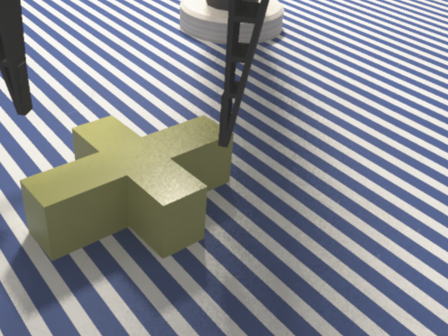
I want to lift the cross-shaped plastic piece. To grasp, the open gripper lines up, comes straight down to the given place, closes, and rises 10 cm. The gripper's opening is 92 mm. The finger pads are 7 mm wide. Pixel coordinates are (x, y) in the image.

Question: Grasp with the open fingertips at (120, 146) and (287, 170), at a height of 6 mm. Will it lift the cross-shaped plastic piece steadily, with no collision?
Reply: No.
